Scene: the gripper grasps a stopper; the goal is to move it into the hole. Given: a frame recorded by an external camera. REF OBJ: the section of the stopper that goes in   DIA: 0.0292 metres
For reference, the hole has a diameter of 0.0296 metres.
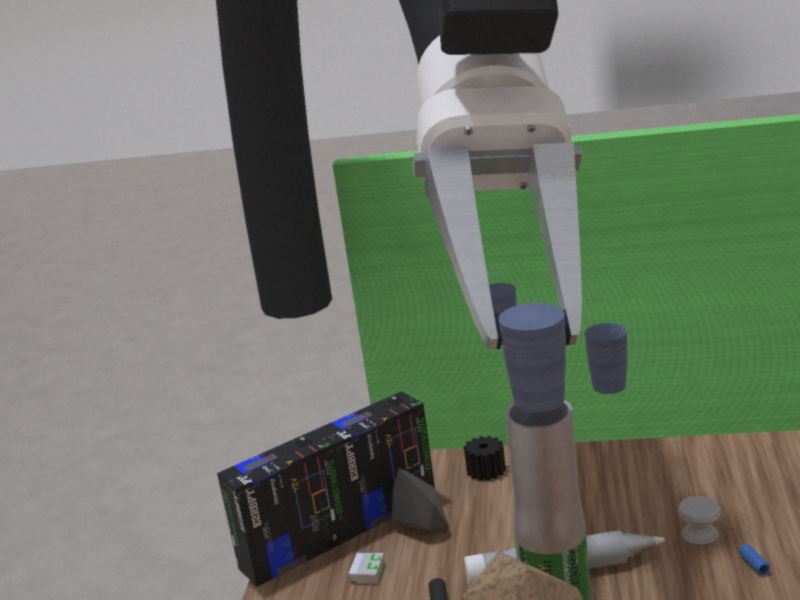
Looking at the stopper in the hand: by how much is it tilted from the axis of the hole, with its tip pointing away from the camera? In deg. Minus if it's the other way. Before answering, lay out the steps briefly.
Tip at (539,400)
30 mm back along its center line: (534,344)
If it were straight, that would be at (534,344)
The difference has a component of 0.0 px nearer to the camera
At about 0.91 px/mm, that's 0.0 / 0.91 = 0.0 mm
Its top leans asin(0.0 / 30) = 0° that way
Final answer: 0
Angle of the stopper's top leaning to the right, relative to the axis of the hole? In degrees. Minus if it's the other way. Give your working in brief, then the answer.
Tip at (539,400)
30 mm back along its center line: (534,344)
If it were straight, that would be at (534,344)
The difference has a component of 0.0 px to the right
At about 2.11 px/mm, that's 0.0 / 2.11 = 0.0 mm
Its top leans asin(0.0 / 30) = 0° that way
Final answer: 0
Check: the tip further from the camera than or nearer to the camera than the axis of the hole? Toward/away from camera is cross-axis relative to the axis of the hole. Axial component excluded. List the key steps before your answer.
Tip at (539,400), hole at (538,411)
Gap along the axis ≈ 9.9 mm
Pushed straight in, it lands at (540,418)
Its miss has a component of 6.6 px nearer to the camera
Scale that way ≈ 0.99 px/mm
Offset = 6.6 / 0.99 = 6.7 mm
Final answer: nearer
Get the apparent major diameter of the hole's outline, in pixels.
60
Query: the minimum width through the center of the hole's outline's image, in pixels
29
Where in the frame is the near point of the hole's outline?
(540,426)
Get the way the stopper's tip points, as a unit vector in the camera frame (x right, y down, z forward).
[0.13, 0.91, 0.38]
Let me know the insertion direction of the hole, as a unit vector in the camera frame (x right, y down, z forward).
[0.13, 0.91, 0.38]
